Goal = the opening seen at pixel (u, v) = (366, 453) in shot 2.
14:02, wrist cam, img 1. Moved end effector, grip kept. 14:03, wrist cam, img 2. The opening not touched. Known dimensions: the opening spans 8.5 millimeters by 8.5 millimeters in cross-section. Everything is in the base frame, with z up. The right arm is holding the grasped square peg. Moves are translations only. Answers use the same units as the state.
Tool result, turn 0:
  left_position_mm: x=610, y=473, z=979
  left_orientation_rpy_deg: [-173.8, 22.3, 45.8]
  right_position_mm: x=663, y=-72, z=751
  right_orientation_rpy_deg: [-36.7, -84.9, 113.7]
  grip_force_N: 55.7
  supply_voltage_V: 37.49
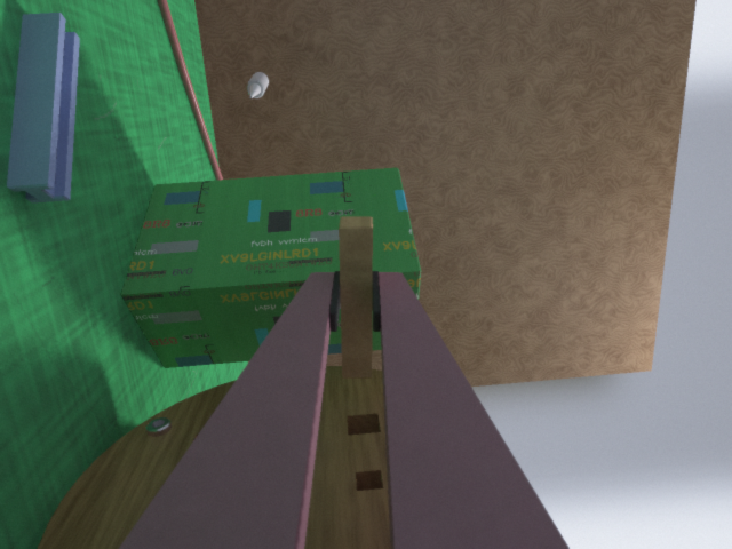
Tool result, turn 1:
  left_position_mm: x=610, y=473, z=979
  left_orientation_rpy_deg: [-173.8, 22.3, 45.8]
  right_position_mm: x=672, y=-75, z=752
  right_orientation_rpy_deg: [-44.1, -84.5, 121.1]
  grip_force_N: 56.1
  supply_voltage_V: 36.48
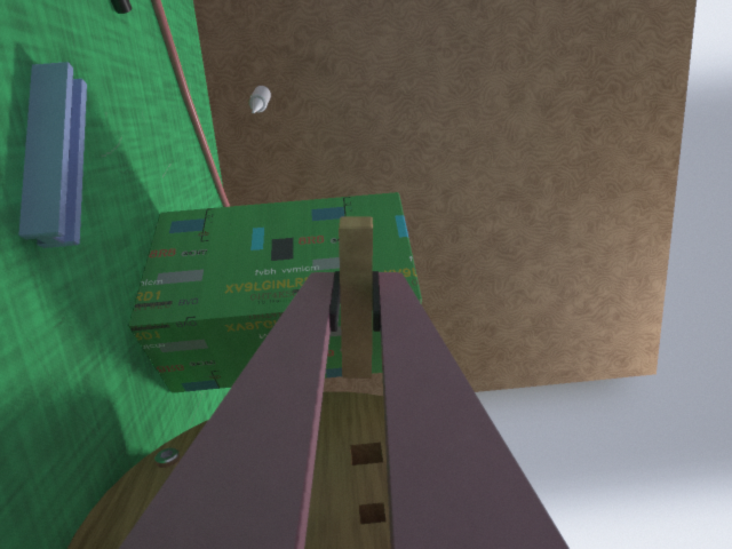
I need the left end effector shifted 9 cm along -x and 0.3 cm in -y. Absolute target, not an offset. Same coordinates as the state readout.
x=520, y=470, z=979
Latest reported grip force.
56.1 N
